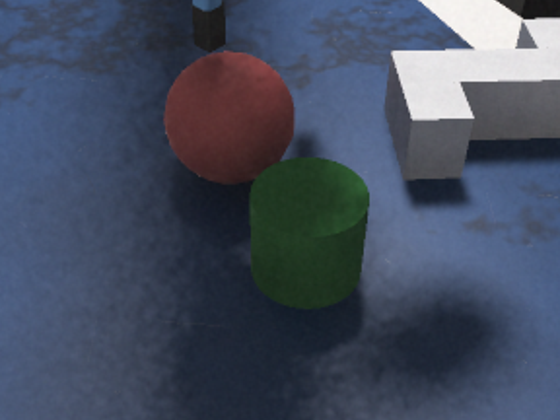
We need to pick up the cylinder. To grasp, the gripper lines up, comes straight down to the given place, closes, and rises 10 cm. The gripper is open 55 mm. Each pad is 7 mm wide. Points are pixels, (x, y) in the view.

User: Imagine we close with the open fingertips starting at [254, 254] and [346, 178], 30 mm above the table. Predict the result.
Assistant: It's held firmly, and lifts cleanly.
